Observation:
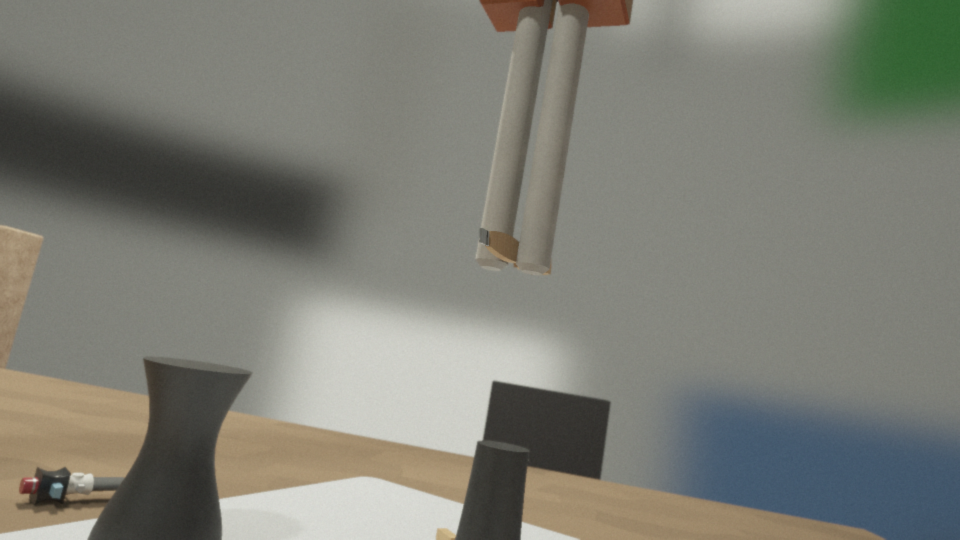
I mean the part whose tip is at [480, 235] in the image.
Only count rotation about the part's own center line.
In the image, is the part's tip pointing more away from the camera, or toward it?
Toward
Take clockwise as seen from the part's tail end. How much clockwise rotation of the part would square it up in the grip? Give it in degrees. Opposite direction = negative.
-7
